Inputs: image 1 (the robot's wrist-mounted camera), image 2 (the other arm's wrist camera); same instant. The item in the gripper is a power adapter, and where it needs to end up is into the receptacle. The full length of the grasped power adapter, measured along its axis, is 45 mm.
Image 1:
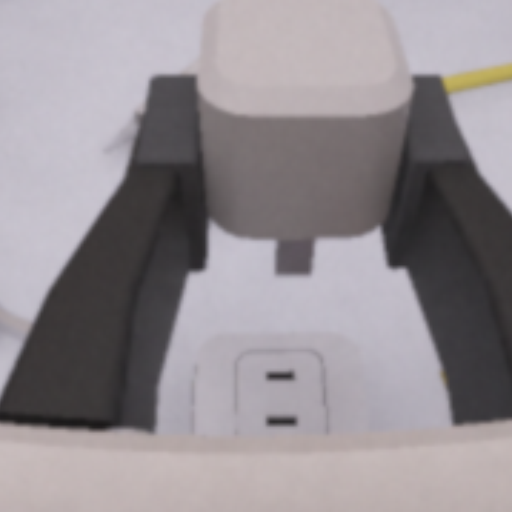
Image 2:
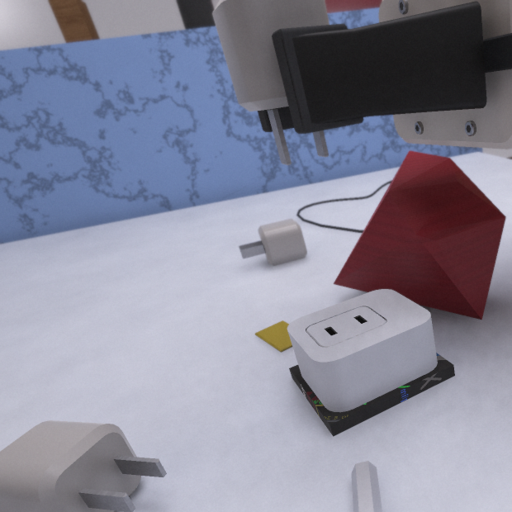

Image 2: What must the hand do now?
It's lined up and straight, so guide it straight in.
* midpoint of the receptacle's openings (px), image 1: (280, 398)
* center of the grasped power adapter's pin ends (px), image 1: (291, 244)
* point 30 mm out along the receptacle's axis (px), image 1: (285, 337)
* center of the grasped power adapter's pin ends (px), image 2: (305, 160)
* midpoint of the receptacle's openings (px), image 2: (345, 325)
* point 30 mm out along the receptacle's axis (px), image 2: (328, 252)
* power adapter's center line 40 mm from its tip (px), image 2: (270, 14)
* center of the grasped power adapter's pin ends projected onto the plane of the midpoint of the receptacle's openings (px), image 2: (345, 325)
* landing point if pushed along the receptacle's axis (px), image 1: (280, 397)
